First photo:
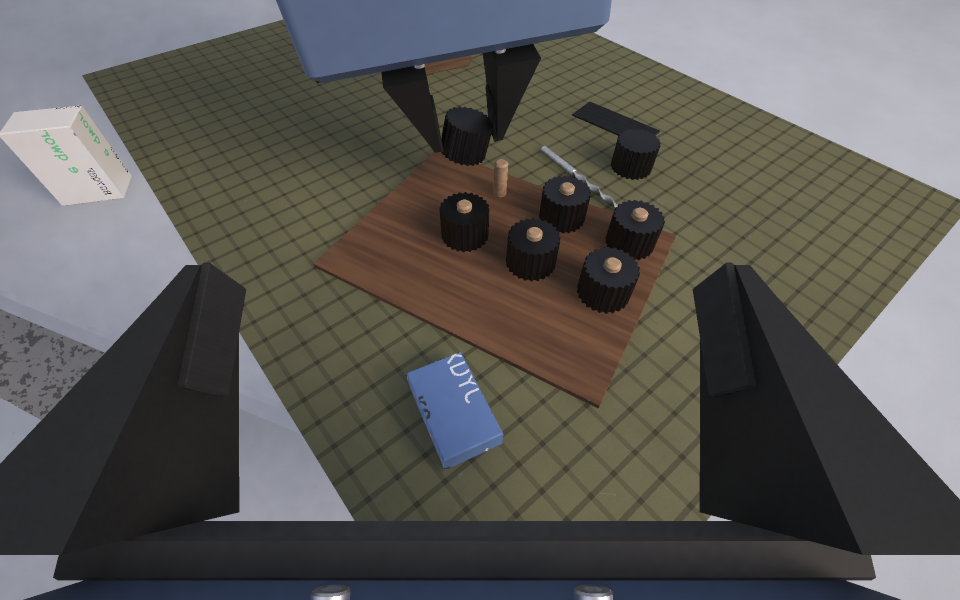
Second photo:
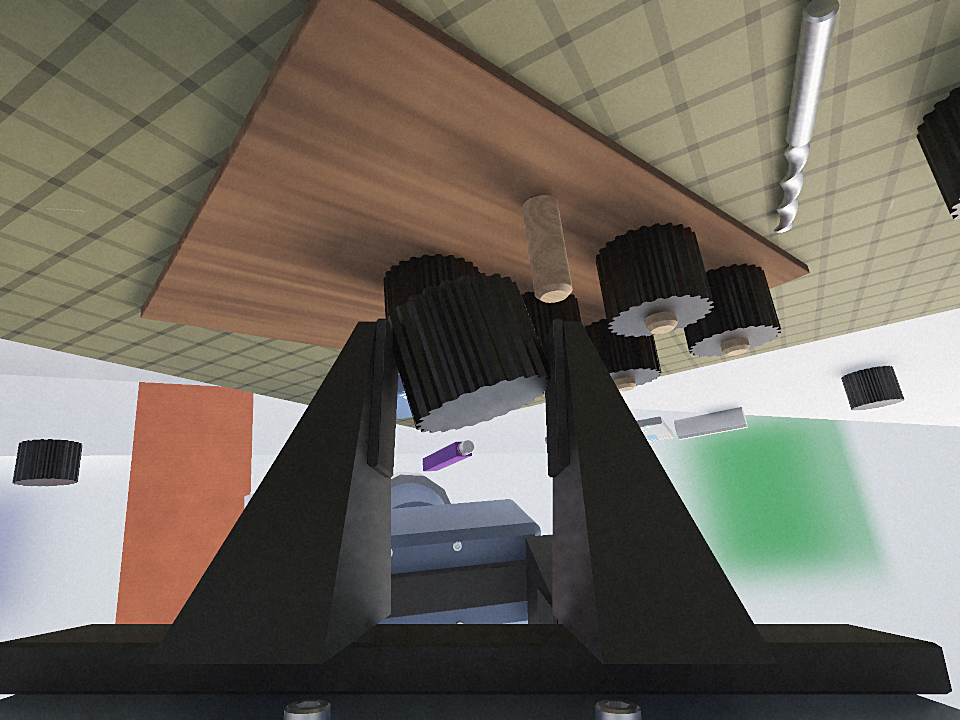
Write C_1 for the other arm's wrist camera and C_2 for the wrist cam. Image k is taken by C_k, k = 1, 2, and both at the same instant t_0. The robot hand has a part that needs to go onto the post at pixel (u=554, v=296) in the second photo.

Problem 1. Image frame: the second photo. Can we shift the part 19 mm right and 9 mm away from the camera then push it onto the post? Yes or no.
No. Swing the part's tail end 13° left, pivoting on its leading end. Then make that move, and slide it straight on.
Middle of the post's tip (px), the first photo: [501, 162]
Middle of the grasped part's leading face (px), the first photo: [462, 151]
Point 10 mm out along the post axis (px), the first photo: [502, 145]
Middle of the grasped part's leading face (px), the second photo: [453, 310]
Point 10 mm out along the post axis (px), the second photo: [561, 344]
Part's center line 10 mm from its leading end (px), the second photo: [470, 360]
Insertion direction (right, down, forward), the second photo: [-0.10, -0.94, 0.32]
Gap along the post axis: 4 mm
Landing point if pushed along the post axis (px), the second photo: [451, 290]
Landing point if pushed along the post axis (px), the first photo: [462, 158]

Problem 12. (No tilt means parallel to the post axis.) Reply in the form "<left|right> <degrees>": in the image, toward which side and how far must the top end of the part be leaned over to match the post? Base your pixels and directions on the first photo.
left 12

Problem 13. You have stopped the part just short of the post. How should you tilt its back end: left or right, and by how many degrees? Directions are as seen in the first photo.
Left, 12°

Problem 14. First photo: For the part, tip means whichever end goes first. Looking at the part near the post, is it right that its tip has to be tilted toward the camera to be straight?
No

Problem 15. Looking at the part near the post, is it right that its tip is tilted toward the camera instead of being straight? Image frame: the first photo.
Yes

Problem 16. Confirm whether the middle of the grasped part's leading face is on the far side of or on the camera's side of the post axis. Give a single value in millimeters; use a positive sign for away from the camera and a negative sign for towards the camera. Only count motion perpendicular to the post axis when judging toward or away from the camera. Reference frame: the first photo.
+3
